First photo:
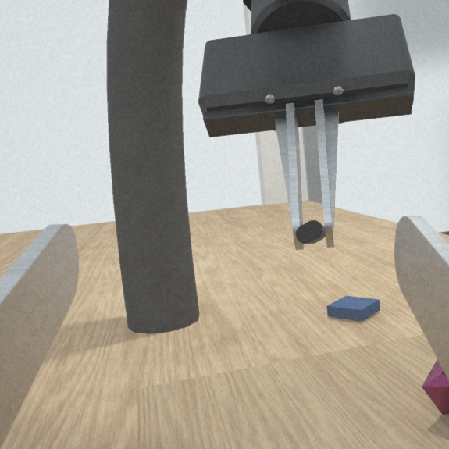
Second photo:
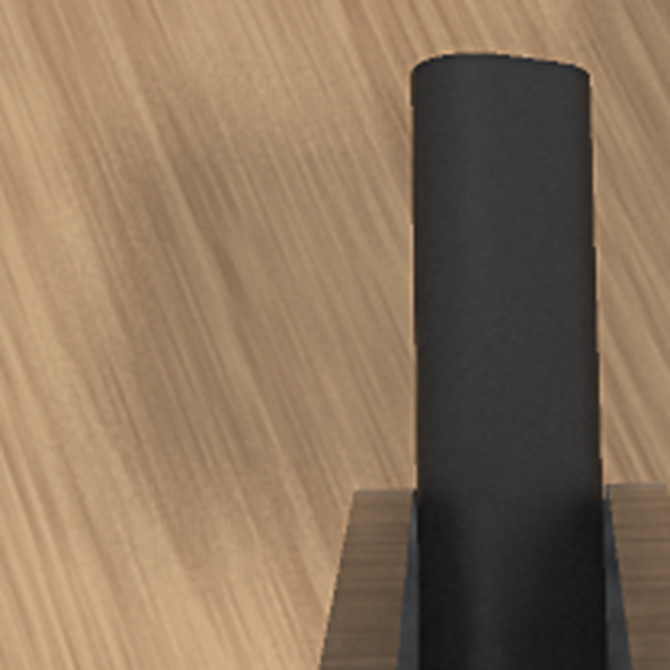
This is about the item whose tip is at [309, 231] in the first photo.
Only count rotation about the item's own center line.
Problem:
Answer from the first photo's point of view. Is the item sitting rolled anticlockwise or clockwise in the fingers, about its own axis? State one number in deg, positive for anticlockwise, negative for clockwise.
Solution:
24

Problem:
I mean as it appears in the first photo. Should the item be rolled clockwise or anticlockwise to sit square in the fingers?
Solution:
clockwise
